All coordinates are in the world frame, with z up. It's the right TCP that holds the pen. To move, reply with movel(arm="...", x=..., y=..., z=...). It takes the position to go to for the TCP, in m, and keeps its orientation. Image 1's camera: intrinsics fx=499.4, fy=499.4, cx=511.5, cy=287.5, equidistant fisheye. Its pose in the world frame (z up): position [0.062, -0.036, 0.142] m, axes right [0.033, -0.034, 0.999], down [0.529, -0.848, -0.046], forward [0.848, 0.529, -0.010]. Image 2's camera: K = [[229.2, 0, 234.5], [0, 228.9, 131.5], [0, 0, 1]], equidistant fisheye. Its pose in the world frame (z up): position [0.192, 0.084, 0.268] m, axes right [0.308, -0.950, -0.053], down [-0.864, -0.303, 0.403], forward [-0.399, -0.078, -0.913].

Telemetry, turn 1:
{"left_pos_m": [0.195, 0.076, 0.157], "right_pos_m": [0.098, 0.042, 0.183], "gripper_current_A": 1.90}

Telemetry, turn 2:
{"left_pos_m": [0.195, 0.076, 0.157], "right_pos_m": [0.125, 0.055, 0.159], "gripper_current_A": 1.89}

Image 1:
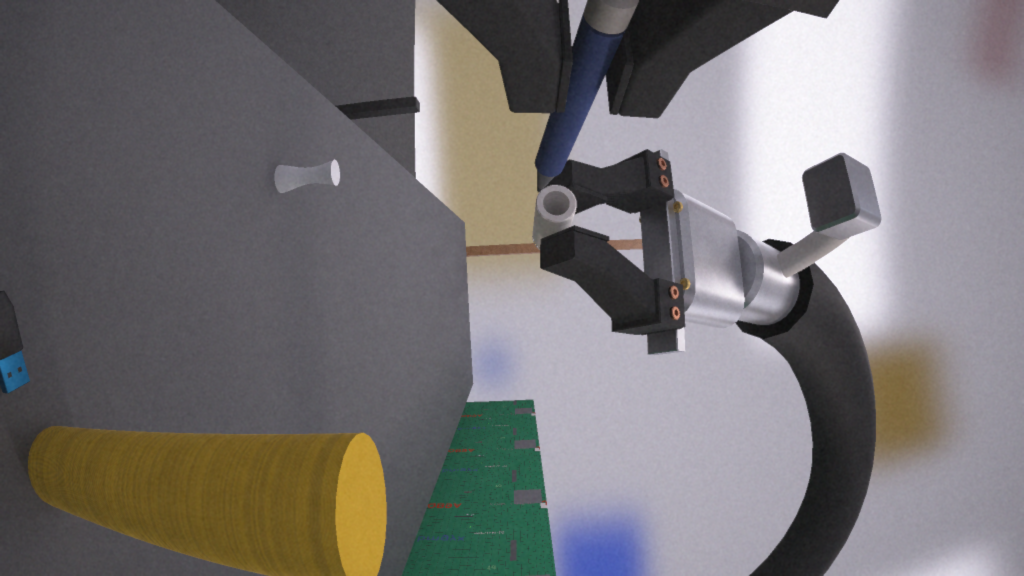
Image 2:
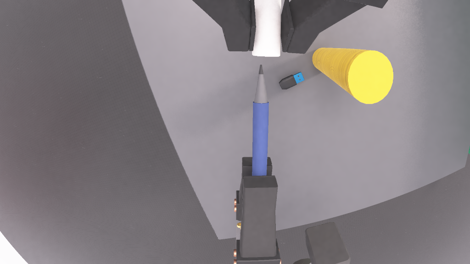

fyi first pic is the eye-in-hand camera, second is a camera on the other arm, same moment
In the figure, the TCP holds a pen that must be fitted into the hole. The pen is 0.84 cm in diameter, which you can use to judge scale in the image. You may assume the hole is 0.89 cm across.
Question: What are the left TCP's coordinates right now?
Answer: [0.195, 0.076, 0.157]

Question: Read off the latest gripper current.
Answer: 1.89 A

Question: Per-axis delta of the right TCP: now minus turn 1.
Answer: [0.027, 0.013, -0.024]

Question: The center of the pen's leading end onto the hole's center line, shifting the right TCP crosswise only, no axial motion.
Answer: movel(arm="right", x=0.126, y=0.053, z=0.165)

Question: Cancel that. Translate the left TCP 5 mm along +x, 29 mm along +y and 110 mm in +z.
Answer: movel(arm="left", x=0.200, y=0.105, z=0.267)
